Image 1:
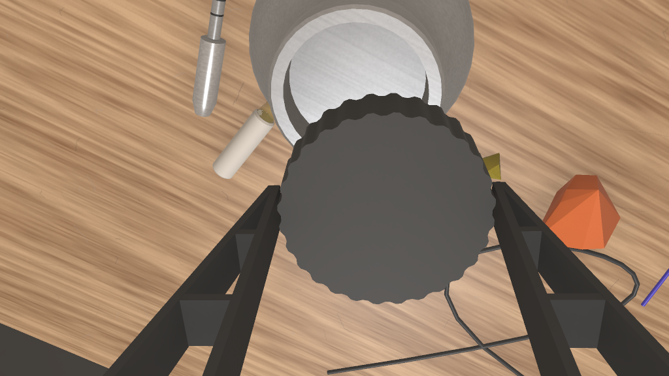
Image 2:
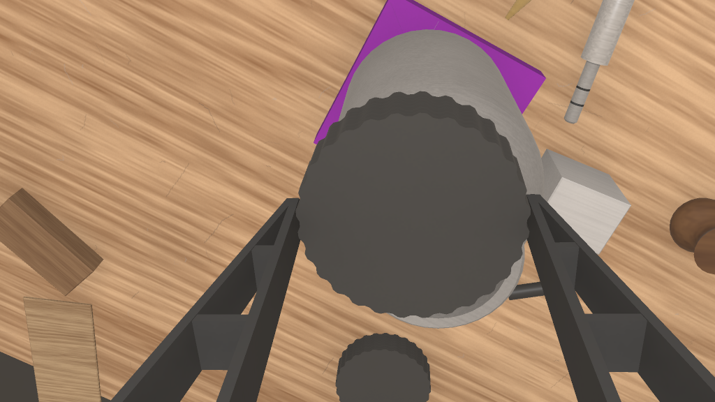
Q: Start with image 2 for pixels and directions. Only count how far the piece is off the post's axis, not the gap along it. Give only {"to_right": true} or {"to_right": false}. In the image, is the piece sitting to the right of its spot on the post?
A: {"to_right": false}
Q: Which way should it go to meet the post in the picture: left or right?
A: Right
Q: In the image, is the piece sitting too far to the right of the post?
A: No
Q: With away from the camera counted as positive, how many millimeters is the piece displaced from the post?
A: -24.4 mm
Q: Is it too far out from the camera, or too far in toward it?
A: Too far in toward the camera, 24.4 mm.
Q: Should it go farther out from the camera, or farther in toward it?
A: Farther out from the camera, 24.4 mm.
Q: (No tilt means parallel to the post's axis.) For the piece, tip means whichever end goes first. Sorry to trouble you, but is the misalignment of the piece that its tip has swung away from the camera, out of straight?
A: No
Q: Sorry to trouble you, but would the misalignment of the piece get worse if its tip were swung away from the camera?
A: No
